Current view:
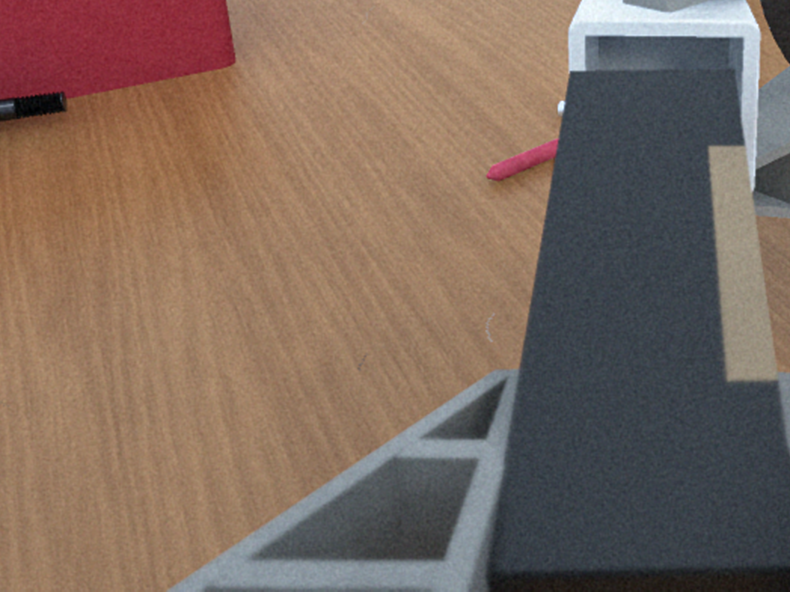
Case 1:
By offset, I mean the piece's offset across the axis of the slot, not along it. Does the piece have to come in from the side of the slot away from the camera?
Yes
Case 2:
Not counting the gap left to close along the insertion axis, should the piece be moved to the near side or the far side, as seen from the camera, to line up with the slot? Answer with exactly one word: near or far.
near
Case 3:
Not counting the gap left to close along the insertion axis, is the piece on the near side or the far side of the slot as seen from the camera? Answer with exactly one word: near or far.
far
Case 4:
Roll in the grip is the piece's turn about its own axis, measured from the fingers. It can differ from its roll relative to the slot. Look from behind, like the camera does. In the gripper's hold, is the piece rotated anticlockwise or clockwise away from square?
It's rotated anticlockwise by 2 degrees.
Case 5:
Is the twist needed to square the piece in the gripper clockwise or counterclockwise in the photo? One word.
clockwise
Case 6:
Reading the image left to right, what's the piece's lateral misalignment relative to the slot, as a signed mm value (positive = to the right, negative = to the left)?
-1.5 mm
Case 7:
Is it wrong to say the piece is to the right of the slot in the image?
Yes
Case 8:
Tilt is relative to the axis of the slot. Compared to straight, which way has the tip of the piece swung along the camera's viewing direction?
Toward the camera
